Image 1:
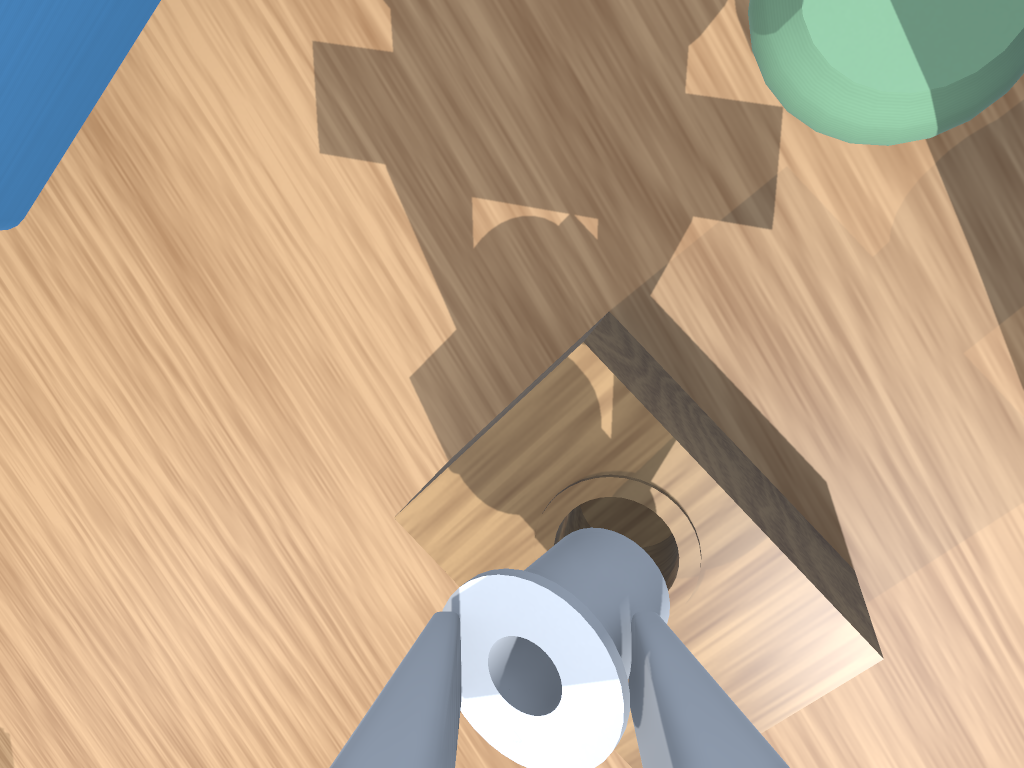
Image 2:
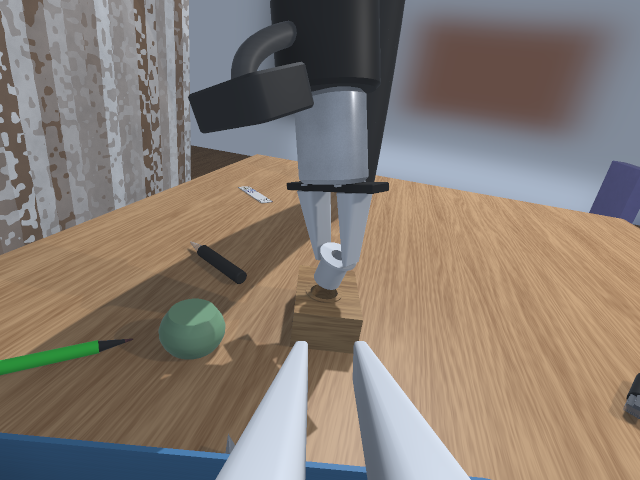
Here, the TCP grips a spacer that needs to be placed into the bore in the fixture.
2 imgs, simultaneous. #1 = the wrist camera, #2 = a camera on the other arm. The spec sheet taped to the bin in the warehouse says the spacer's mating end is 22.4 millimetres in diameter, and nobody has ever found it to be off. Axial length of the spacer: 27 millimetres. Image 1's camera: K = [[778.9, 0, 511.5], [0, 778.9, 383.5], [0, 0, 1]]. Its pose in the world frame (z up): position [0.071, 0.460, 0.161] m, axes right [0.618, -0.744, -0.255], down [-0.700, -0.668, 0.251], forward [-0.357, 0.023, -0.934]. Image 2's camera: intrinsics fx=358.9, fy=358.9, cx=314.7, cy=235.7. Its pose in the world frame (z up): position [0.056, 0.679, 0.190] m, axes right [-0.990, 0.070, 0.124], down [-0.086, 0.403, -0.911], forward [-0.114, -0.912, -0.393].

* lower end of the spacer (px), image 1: (606, 590)
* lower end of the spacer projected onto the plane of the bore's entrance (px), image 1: (615, 560)
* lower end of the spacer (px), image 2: (326, 279)
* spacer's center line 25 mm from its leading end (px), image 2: (337, 256)
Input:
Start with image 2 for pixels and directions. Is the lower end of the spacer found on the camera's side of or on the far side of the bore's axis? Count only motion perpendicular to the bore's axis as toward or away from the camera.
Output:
far side
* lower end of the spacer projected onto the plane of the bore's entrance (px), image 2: (325, 291)
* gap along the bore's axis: 11.1 mm
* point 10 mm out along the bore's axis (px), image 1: (607, 582)
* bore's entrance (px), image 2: (324, 291)
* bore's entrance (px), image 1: (615, 555)
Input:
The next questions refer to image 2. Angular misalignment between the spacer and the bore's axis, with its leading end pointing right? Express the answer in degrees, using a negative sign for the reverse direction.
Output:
-13
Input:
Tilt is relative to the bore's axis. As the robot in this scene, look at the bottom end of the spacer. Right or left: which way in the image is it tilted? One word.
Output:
left
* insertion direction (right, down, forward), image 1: [0.25, -0.25, 0.93]
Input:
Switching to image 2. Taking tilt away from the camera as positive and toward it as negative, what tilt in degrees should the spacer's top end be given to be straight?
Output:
+11°
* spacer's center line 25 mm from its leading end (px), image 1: (530, 669)
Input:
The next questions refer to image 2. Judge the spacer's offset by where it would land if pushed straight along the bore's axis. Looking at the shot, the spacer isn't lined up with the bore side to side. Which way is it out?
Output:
Right
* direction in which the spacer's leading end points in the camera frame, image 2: [-0.32, 0.77, 0.56]
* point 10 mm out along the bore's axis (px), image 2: (325, 281)
